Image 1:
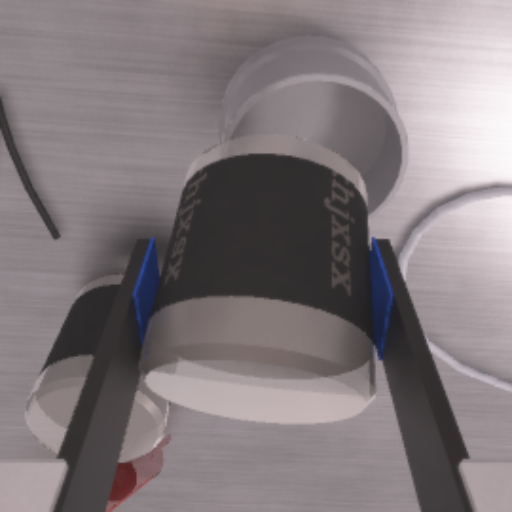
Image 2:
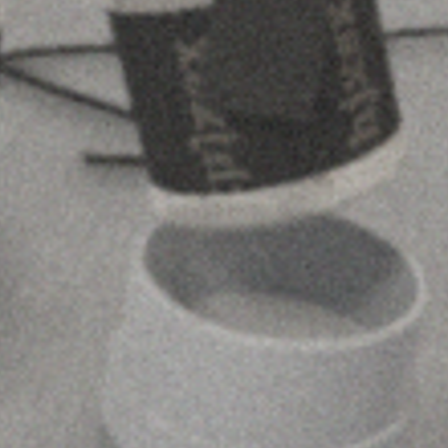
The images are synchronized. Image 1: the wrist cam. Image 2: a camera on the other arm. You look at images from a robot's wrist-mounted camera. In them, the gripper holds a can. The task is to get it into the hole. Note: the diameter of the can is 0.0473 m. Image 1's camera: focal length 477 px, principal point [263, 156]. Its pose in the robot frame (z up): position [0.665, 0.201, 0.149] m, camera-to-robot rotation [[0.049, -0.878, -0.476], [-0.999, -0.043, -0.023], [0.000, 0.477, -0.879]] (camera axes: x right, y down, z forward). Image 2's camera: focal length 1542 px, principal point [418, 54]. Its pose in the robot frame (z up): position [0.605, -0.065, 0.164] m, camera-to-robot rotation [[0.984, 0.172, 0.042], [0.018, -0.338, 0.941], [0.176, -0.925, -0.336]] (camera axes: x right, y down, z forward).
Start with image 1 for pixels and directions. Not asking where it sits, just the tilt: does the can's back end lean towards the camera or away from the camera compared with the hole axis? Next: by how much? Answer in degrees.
Away, 20°
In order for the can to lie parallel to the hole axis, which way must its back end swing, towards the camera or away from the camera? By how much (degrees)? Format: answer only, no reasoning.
Towards, 20°
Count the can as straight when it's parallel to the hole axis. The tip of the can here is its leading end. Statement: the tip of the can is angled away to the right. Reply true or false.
true
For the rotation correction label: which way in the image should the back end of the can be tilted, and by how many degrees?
Right, 8°
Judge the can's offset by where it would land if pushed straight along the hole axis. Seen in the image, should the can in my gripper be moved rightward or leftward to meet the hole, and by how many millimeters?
Rightward, 11.3 mm
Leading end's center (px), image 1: [275, 190]
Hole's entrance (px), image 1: [313, 164]
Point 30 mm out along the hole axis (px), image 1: [326, 228]
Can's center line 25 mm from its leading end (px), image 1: [266, 276]
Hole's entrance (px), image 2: [282, 266]
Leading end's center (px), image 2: [284, 184]
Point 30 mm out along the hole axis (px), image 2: [307, 115]
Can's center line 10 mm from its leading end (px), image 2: [273, 134]
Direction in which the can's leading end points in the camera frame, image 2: [0.19, 0.95, 0.25]
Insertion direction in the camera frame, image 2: [-0.18, 0.93, 0.34]
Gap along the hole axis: 10.9 mm
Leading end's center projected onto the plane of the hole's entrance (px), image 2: [276, 237]
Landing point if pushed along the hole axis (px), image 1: [274, 169]
